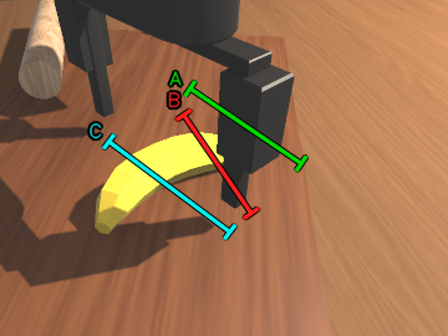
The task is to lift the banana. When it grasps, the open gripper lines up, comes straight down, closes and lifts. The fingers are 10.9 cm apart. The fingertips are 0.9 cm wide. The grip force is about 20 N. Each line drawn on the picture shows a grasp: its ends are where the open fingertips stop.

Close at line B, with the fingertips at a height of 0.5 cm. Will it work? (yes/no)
yes
